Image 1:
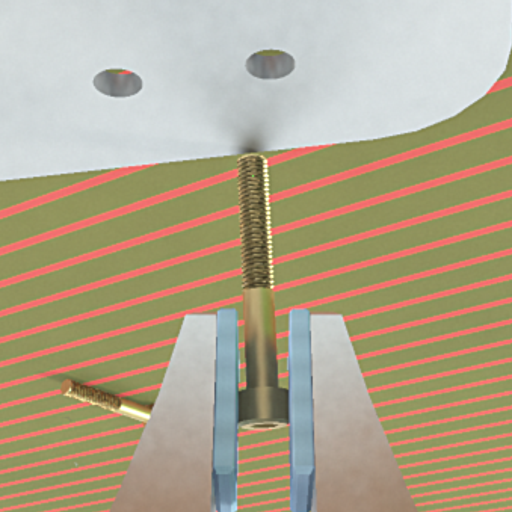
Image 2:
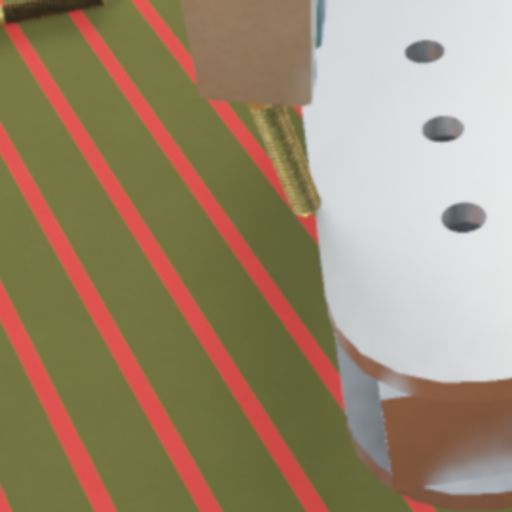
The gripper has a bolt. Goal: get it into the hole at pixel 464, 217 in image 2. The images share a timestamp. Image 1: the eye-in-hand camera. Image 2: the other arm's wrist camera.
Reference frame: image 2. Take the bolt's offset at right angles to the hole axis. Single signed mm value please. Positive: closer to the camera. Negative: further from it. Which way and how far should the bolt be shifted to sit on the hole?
4
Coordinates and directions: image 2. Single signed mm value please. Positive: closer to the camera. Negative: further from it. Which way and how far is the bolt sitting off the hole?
-4
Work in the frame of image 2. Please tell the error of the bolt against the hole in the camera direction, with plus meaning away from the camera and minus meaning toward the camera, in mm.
+4 mm
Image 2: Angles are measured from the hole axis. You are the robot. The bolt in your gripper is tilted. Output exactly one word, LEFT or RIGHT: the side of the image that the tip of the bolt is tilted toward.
RIGHT
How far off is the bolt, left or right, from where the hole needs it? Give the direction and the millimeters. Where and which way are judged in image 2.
15 mm left
